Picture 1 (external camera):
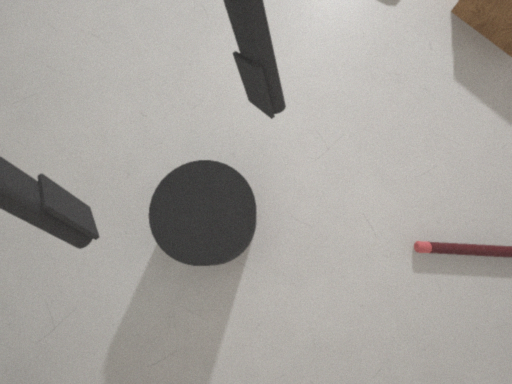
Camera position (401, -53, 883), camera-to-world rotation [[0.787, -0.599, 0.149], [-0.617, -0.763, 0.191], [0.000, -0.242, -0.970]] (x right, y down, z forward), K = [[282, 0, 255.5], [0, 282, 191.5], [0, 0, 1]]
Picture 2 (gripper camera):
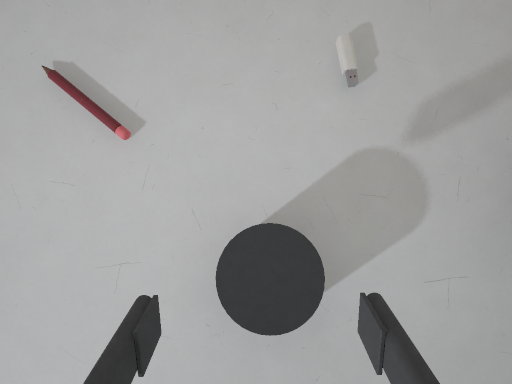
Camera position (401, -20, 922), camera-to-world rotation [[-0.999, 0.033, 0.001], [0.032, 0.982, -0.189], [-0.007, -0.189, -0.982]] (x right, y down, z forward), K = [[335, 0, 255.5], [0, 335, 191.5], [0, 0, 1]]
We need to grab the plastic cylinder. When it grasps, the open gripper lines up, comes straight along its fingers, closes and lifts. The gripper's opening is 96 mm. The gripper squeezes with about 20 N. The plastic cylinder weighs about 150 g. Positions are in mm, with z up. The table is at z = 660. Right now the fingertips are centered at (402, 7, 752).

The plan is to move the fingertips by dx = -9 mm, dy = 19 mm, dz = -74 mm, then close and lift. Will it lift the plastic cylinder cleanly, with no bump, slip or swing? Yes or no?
No

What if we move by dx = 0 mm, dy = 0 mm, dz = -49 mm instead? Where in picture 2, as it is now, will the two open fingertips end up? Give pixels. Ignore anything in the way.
(182, 300) and (335, 299)
